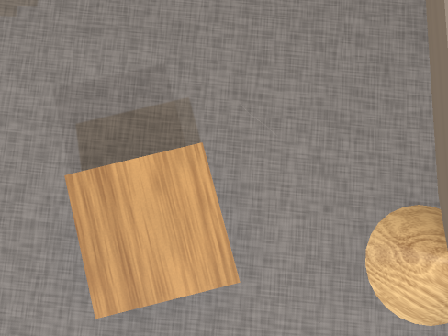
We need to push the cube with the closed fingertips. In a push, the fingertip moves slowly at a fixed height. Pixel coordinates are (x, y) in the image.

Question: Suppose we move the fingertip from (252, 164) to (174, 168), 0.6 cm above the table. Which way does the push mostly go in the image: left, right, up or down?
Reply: left

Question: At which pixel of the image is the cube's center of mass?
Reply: (151, 232)

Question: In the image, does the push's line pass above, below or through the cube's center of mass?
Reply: Above it

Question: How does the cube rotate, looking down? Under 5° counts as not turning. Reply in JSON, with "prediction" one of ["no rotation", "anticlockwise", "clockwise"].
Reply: {"prediction": "anticlockwise"}
